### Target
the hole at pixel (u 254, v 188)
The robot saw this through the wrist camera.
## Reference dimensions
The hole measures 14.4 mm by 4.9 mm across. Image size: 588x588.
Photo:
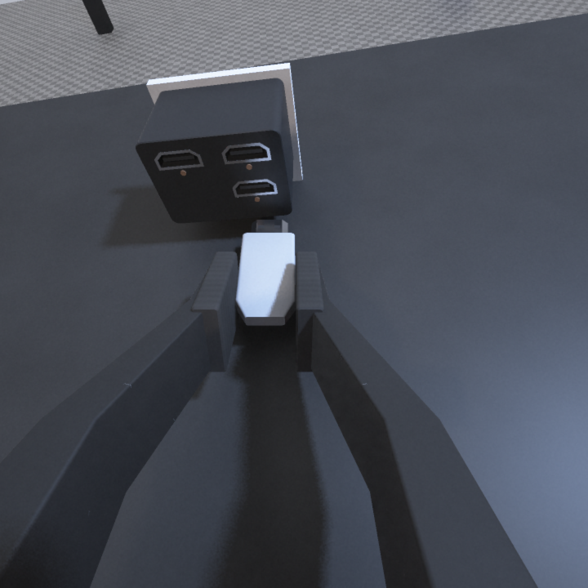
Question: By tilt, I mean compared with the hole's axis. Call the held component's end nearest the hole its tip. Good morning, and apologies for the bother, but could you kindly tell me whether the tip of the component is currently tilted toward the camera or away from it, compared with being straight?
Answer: Away
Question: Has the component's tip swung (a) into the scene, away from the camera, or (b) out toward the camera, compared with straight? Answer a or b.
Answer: a
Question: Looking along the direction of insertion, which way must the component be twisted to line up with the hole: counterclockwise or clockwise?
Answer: counterclockwise
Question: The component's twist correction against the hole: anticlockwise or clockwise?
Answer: The twist correction is anticlockwise.
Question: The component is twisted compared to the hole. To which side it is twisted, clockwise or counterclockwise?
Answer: Clockwise
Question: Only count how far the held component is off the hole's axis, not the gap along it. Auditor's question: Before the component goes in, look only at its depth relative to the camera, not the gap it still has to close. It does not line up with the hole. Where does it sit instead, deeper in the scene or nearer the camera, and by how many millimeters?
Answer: Deeper in the scene, 12.1 mm
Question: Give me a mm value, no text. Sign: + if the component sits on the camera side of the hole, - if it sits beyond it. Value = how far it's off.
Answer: -12.1
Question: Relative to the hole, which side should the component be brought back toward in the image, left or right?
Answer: Left
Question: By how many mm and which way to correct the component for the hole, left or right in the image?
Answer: 7.0 mm left
